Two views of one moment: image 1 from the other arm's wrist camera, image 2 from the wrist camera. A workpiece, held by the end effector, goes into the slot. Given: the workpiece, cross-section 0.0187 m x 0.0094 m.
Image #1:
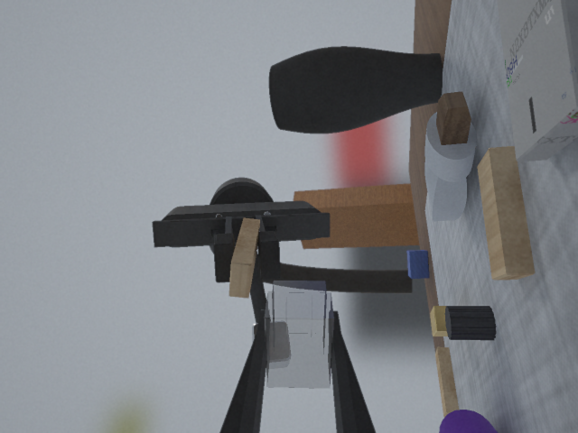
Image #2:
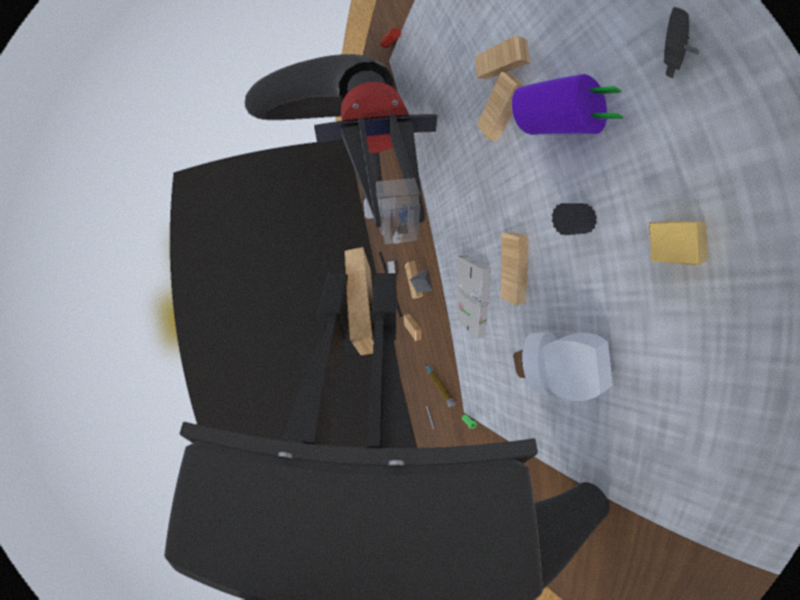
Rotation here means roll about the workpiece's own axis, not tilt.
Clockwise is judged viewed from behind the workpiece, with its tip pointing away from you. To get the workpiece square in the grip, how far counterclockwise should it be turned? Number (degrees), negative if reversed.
-6
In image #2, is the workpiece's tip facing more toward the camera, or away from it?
Away
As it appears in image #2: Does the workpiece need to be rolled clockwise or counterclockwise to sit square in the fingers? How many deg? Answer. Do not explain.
Clockwise, 6°
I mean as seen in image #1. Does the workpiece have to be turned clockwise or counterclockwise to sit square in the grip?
Counterclockwise
